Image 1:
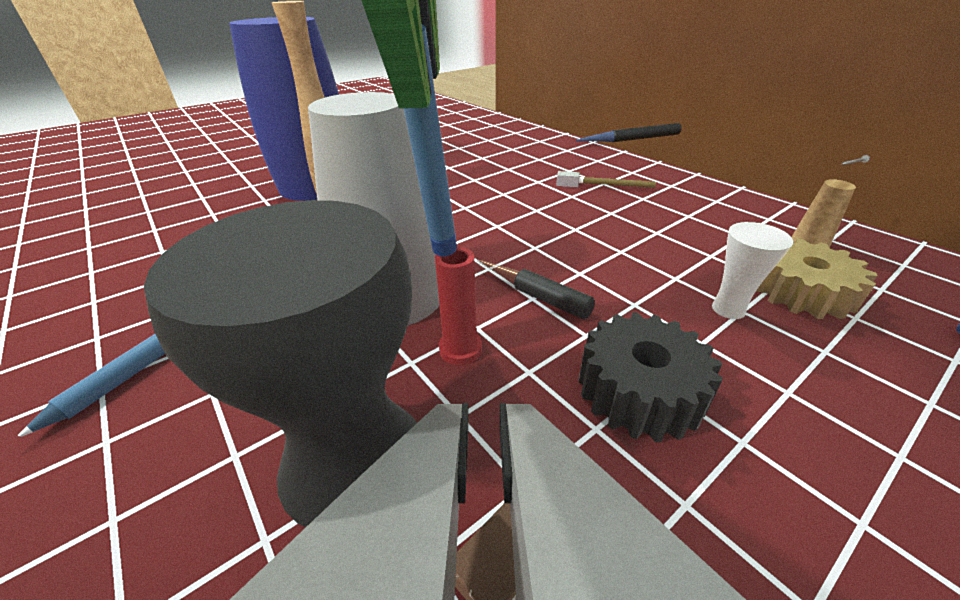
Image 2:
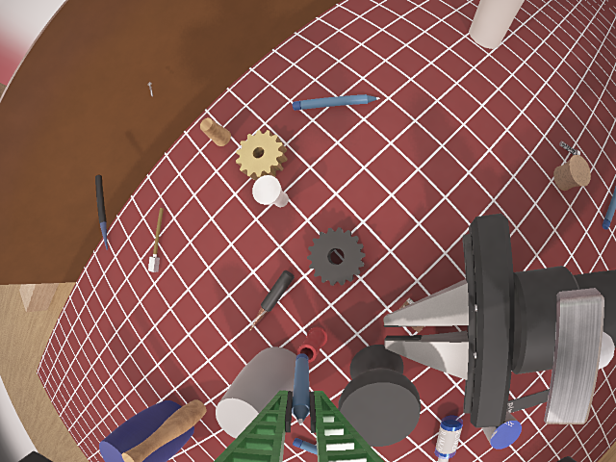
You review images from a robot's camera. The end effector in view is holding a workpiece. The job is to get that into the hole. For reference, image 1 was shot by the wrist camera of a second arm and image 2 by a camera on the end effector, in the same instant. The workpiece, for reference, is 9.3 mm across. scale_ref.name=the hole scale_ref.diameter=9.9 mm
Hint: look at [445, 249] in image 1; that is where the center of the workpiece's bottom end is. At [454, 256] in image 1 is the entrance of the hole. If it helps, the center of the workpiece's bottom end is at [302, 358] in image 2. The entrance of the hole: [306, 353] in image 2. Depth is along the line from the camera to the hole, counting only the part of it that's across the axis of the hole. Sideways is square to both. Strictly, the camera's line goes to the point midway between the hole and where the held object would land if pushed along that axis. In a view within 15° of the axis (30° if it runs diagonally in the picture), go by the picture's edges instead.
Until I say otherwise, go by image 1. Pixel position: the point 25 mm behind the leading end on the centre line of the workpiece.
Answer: [435, 194]
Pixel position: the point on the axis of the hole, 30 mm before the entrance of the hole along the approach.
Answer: [449, 178]
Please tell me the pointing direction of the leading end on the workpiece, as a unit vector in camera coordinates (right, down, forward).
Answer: [0.06, 0.65, 0.76]
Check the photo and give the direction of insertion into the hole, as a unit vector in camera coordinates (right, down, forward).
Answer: [0.02, 0.79, 0.61]
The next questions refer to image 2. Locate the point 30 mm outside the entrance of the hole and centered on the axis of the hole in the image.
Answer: [297, 368]
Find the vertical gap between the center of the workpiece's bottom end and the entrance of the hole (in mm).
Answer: 0.9 mm
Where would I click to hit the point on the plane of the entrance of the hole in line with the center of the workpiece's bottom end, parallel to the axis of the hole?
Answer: [302, 358]
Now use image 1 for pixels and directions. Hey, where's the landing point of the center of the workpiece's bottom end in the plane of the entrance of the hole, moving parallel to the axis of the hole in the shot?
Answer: [445, 251]
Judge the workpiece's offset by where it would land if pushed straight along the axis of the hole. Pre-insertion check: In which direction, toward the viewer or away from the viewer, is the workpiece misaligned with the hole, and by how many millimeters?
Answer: Away from the viewer, 3.8 mm
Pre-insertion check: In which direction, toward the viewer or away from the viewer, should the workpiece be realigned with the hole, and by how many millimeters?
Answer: Toward the viewer, 3.8 mm
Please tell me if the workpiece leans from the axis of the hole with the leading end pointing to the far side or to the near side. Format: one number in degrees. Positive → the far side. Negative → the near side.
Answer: 12
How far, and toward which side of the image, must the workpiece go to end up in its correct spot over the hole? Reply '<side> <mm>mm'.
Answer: right 3.3mm
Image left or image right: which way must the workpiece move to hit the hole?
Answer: Image right
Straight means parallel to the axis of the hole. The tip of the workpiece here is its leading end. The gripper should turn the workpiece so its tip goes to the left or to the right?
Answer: So the tip goes to the left.
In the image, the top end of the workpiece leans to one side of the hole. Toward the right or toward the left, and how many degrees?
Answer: Toward the left, 4°
